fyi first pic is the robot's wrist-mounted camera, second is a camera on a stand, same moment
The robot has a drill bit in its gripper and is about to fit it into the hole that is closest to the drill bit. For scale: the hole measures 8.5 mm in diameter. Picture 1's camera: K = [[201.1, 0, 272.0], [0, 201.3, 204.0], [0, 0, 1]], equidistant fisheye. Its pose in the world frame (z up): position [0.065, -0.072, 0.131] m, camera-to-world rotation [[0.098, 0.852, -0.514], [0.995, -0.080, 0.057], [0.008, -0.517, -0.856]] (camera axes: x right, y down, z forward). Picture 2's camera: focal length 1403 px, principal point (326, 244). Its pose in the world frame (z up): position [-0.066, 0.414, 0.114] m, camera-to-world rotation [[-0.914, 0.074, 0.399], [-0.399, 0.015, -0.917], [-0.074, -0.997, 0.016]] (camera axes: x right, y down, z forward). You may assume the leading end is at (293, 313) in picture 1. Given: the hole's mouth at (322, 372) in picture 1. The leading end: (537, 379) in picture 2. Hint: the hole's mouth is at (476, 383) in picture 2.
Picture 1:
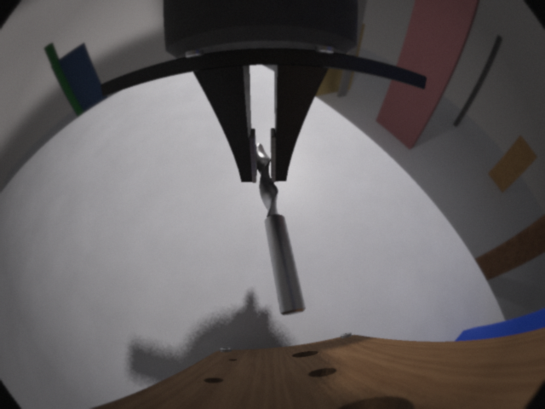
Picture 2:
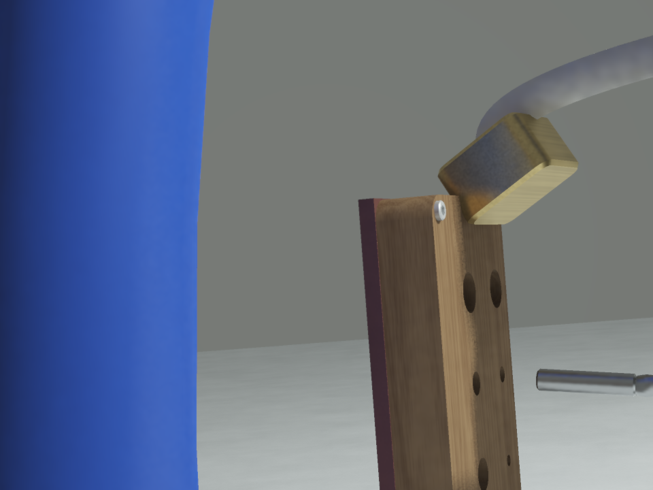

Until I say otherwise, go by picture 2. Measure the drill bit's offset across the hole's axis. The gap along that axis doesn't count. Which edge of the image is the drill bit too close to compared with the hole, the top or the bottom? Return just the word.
top

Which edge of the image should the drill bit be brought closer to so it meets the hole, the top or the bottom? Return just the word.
bottom

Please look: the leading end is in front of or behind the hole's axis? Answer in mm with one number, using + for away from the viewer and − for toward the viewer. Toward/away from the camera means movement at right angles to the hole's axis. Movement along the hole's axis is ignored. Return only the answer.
6.4

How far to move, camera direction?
6.4 mm toward the camera.

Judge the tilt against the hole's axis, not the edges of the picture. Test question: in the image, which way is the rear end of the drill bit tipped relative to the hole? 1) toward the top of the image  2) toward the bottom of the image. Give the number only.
2

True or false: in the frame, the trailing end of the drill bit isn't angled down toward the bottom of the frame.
False

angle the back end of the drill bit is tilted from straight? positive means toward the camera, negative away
-4°
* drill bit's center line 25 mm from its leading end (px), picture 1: (278, 240)
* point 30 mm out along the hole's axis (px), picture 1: (310, 280)
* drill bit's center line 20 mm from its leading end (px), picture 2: (595, 382)
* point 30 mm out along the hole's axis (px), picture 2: (560, 380)
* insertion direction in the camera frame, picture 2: [-0.91, 0.07, 0.40]
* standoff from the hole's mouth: 20.4 mm
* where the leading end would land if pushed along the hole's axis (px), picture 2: (481, 381)
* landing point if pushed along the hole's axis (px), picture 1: (300, 376)

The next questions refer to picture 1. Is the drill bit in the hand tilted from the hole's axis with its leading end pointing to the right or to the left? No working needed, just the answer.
right
